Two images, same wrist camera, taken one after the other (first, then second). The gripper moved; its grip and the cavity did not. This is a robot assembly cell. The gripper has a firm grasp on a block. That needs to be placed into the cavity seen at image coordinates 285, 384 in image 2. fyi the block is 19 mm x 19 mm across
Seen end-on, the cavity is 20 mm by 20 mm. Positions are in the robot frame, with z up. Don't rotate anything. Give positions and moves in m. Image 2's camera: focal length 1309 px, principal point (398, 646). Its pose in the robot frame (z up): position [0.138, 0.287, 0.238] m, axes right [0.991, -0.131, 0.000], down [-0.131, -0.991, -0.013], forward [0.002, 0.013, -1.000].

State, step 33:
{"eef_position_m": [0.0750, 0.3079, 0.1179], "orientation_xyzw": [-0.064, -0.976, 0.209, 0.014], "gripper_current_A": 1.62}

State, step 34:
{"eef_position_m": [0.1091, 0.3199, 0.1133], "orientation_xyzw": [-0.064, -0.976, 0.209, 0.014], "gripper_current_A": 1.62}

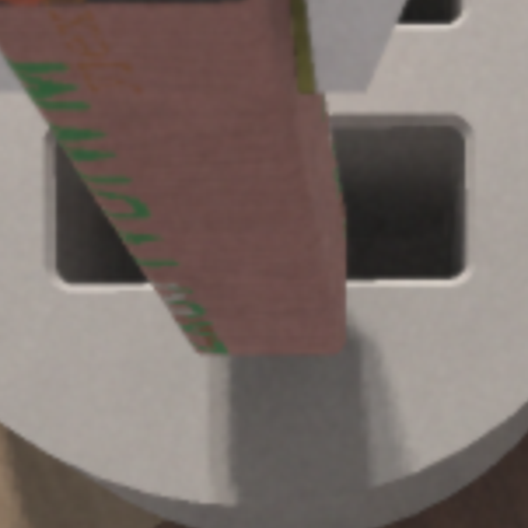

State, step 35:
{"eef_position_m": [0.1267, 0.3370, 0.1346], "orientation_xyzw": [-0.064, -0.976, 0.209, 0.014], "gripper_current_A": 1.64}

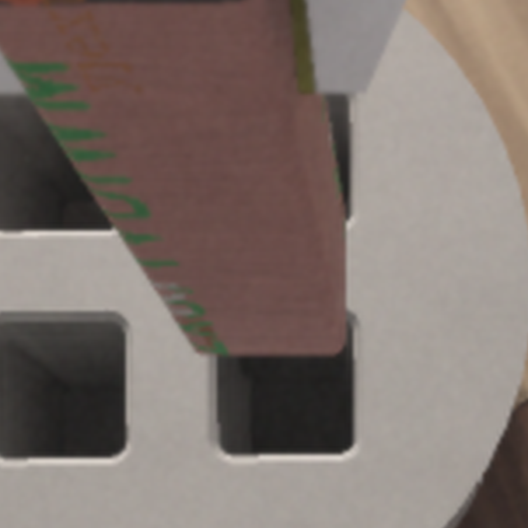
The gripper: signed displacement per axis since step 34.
[0.0176, 0.0171, 0.0213]
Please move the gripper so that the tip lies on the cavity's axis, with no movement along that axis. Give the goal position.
[0.1253, 0.3303, 0.1346]
